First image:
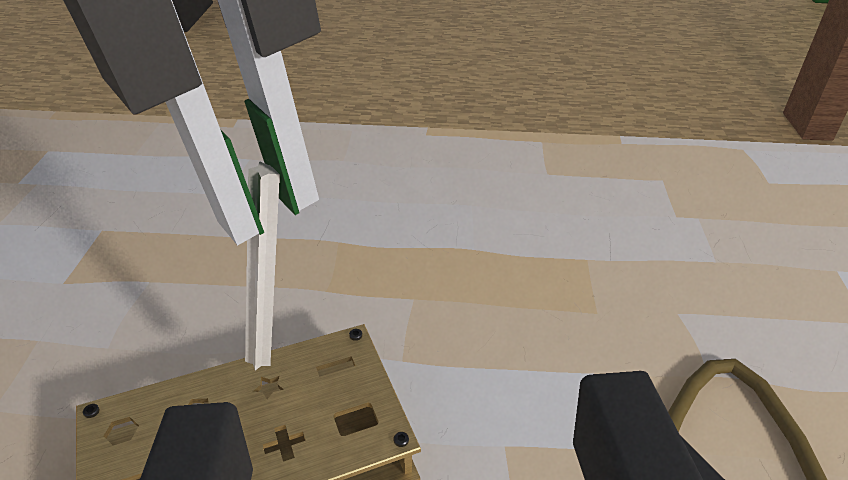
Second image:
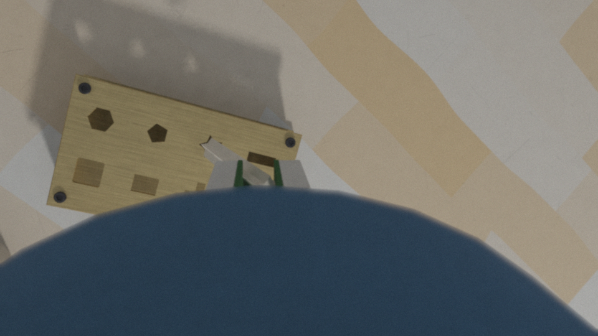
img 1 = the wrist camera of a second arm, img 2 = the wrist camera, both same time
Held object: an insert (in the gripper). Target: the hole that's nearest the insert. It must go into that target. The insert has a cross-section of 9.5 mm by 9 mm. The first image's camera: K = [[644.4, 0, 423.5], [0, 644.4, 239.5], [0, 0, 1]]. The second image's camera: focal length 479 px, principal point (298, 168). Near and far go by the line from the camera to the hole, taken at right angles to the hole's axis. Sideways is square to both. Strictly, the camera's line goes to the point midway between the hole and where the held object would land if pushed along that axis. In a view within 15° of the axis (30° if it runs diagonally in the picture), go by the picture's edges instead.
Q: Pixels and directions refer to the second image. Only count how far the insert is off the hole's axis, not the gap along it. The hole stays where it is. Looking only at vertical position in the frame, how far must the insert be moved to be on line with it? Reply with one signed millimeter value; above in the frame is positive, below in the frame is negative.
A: -2 mm
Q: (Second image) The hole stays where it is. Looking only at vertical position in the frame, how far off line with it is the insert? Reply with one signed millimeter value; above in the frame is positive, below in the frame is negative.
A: +2 mm
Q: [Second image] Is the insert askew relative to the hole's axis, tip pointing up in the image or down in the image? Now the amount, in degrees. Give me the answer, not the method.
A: Up, 2 degrees
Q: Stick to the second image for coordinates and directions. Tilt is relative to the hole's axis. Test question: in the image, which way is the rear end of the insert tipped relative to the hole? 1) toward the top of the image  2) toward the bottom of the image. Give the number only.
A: 2
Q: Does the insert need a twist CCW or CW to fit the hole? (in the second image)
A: It needs a 9° twist CCW.
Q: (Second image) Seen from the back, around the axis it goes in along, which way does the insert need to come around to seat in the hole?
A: Counterclockwise
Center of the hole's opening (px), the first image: (268, 386)
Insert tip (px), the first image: (258, 360)
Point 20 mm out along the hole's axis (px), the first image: (261, 352)
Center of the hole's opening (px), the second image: (211, 147)
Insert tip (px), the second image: (210, 147)
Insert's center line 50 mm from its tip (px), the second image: (239, 169)
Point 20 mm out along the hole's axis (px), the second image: (213, 152)
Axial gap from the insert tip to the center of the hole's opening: 15 mm
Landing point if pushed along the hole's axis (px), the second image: (208, 144)
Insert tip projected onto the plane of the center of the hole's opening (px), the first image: (264, 385)
